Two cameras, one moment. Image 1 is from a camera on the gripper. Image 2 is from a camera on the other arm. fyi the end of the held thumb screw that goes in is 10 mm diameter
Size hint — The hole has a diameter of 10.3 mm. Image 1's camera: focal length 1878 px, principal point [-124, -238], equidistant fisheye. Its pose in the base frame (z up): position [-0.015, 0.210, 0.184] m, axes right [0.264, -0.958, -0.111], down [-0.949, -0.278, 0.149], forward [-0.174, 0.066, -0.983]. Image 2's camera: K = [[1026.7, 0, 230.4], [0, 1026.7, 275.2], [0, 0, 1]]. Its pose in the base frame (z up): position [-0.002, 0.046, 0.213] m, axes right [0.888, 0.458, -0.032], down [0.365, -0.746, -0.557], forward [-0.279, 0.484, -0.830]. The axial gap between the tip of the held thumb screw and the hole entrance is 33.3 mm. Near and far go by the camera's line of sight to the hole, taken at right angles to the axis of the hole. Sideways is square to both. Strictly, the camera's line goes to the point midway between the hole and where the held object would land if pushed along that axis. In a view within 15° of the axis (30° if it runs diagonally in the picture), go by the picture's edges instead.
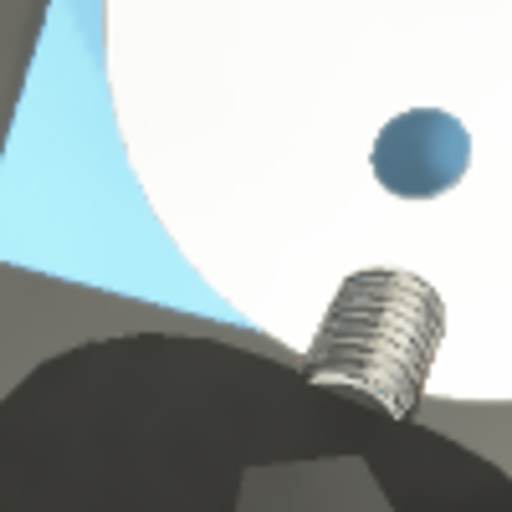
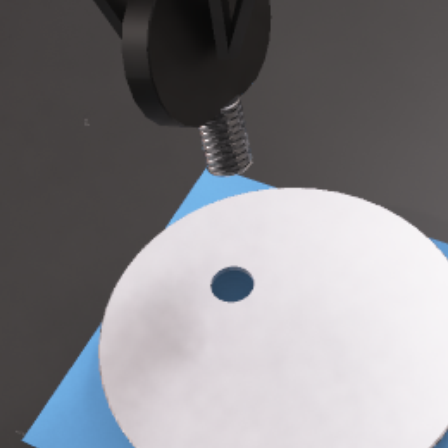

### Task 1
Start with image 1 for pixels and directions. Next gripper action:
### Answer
Tilt the held thumb screw's rear end 22 degrees to the right and 3 degrees nearer to the camera, pivoting on its tip. Move the held thumb screw 6.4 mm to the right and 3.7 mm further from the camera. Then guide it straight in.
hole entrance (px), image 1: [421, 154]
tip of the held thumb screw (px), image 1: [391, 309]
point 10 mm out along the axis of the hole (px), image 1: [436, 199]
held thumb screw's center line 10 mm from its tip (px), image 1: [358, 386]
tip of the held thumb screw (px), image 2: [230, 166]
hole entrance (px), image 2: [232, 284]
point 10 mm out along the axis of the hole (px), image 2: [228, 258]
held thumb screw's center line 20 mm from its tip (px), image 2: [212, 78]
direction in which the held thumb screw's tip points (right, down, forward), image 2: [0.18, 0.83, 0.52]
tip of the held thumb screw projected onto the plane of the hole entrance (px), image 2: [243, 260]
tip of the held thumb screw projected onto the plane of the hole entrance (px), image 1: [349, 141]
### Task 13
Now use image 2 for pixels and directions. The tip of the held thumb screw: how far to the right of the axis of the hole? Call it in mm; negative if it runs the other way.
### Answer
3.6
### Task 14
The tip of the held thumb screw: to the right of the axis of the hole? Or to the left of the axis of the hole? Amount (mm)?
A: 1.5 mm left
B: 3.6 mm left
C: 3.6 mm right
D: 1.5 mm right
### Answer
C
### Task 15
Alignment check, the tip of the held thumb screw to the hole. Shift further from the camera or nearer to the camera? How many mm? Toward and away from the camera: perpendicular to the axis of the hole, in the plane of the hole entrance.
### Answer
nearer, 6.4 mm
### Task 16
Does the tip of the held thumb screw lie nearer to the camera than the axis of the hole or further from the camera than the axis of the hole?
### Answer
further
